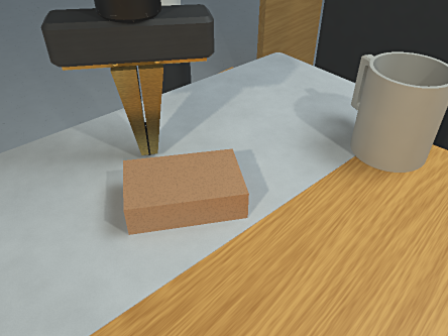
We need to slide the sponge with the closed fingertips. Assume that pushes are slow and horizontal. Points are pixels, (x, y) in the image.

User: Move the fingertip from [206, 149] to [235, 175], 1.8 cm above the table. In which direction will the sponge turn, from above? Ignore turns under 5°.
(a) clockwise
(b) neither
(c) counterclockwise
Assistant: a
